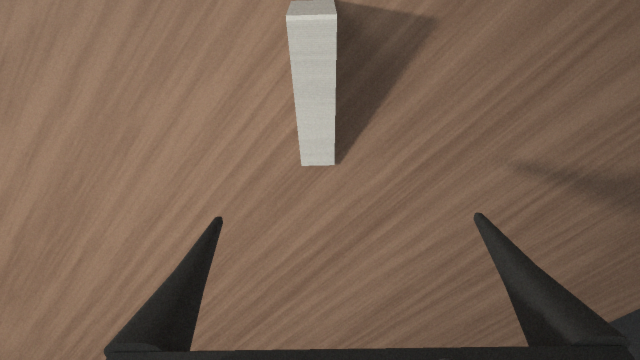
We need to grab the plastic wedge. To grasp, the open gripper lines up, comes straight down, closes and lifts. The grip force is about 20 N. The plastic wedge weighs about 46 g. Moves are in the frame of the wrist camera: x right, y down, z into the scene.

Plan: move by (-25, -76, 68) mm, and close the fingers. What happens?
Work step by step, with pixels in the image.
Open fingertips: (211, 74) and (379, 71)
Their height above the table: 8 mm
Way in: clear.
The fingers overlap it by 20 mm from their tips.
Width at the pads: 22 mm
Once gripped, the pads press on it head-on.
Weight: about 46 g
Center of mass: (314, 76), 1 mm horizontally from the middle of where it's gripped
The pads can hold that.
Answer: It's held firmly, and lifts cleanly.

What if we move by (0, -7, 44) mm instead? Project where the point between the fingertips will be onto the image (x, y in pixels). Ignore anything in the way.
(341, 194)

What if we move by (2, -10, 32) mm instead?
(346, 190)
